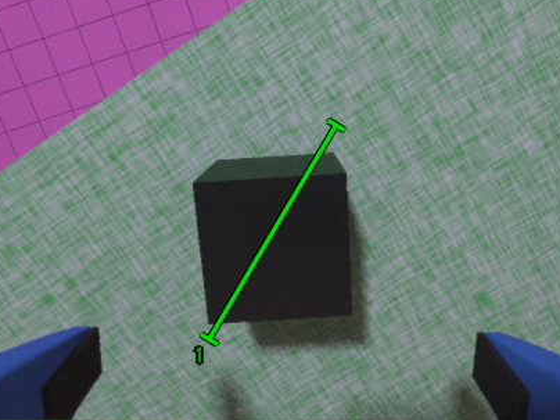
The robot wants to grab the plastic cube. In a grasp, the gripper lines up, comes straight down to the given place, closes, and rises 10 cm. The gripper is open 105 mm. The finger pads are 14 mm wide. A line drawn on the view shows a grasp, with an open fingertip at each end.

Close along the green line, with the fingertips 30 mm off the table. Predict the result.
It's held firmly, and lifts cleanly.
